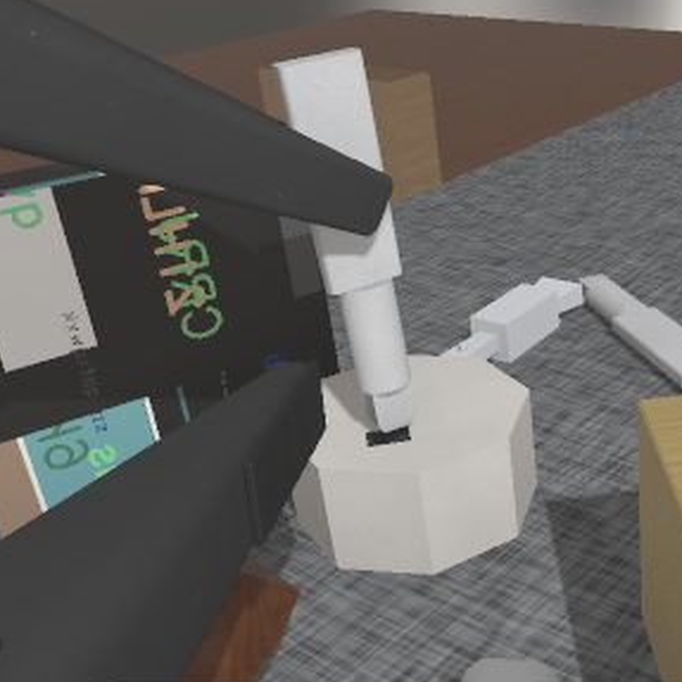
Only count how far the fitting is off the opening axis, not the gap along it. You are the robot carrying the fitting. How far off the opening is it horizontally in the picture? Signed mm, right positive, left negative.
+2 mm
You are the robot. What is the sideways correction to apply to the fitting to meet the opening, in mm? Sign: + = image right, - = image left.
-2 mm
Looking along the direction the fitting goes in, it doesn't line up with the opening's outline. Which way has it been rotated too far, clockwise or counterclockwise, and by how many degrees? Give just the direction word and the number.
counterclockwise 20
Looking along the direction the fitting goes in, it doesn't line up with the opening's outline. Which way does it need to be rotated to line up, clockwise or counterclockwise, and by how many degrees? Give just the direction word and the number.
clockwise 20
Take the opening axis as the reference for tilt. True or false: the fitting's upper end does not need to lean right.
false
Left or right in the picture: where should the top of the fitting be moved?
Right
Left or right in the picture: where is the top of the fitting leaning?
Left
